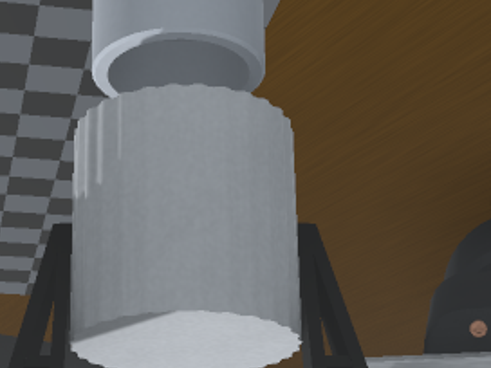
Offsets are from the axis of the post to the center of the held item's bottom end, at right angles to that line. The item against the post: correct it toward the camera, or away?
toward the camera
